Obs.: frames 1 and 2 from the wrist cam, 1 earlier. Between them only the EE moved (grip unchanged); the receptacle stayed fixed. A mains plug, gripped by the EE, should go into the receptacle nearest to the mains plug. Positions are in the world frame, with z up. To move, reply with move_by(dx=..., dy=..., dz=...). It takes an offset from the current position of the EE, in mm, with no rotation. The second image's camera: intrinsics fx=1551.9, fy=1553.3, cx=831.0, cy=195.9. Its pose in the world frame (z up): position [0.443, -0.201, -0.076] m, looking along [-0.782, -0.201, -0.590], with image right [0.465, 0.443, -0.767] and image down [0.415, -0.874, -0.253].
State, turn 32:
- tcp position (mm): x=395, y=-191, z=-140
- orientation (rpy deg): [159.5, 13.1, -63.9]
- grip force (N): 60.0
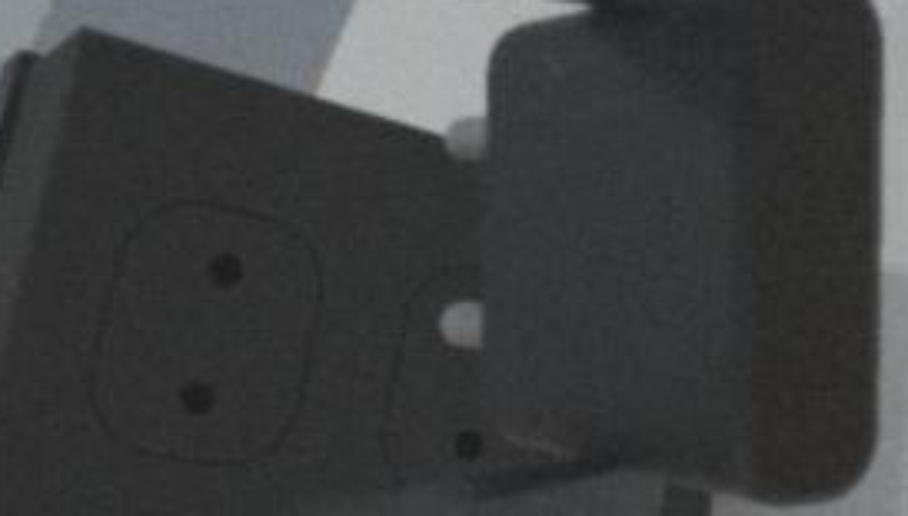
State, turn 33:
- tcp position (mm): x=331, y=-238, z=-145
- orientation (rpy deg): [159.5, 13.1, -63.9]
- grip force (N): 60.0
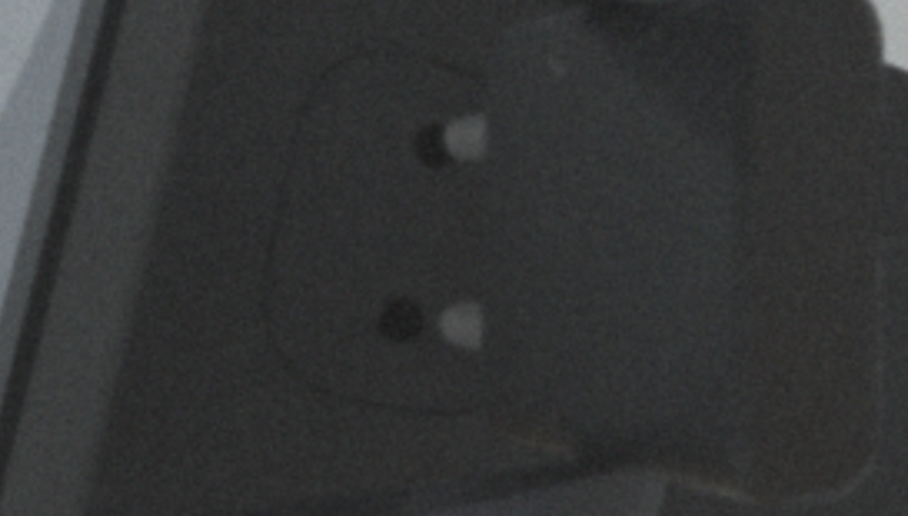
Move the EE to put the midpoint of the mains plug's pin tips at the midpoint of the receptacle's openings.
move_by(dx=-5, dy=-3, dz=2)
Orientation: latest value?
[159.5, 13.1, -63.9]
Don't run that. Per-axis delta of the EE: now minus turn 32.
x=-64, y=-47, z=-5
